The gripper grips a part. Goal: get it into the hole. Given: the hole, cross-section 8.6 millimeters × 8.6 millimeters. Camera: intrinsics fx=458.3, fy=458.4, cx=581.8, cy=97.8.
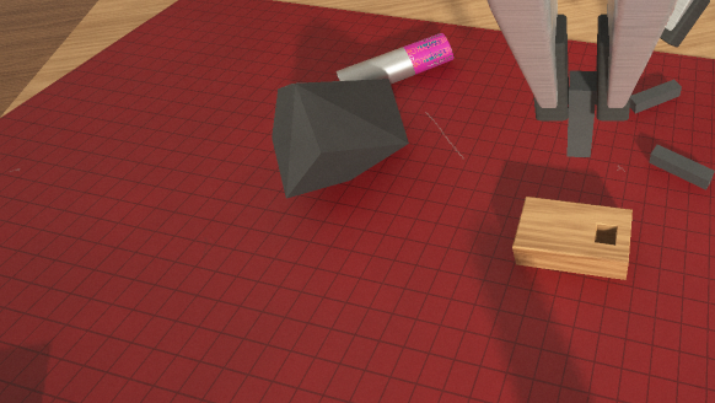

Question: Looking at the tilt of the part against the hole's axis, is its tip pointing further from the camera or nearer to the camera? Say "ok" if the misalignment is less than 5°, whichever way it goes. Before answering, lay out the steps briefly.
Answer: Tip at [578, 147]
30 mm back along its center line: [582, 84]
If it were straight, that would be at [578, 79]
The difference has a component of 4.0 px nearer to the camera
At about 2.45 px/mm, that's 4.0 / 2.45 = 1.6 mm
Its back end leans asin(1.6 / 30) = 3° that way, so its tip points further from the camera
Answer: ok

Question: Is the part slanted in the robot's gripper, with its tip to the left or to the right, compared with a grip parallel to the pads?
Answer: Left

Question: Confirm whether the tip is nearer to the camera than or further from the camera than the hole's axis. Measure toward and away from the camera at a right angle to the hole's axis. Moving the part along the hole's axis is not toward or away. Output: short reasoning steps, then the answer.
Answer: Tip at [578, 147], hole at [605, 233]
Gap along the axis ≈ 59.3 mm
Pushed straight in, it lands at [579, 237]
Its miss has a component of 4.4 px nearer to the camera
Scale that way ≈ 2.19 px/mm
Offset = 4.4 / 2.19 = 2.0 mm
Answer: Nearer

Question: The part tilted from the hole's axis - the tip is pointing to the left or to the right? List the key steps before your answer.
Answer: Tip at [578, 147]
30 mm back along its center line: [582, 84]
If it were straight, that would be at [578, 79]
The difference has a component of 4.8 px to the right
At about 3.58 px/mm, that's 4.8 / 3.58 = 1.3 mm
Its back end leans asin(1.3 / 30) = 2° that way, so its tip points to the left
Answer: Left

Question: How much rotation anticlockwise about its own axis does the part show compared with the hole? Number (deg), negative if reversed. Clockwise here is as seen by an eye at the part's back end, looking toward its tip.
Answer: 8

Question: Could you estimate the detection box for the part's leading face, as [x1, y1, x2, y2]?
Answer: [567, 137, 590, 157]

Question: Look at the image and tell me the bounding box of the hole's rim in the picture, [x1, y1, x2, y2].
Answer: [594, 223, 617, 244]

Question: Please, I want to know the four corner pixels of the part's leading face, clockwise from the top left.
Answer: [567, 137], [590, 138], [590, 157], [567, 156]

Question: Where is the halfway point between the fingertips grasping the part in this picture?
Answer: [582, 104]

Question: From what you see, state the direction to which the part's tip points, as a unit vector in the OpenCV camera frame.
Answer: [-0.04, 0.67, 0.74]

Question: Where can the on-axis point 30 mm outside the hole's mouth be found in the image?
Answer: [608, 193]

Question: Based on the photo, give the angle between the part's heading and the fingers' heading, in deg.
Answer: 4

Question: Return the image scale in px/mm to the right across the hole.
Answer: 2.4

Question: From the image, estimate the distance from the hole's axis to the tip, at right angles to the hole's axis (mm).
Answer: 11.2
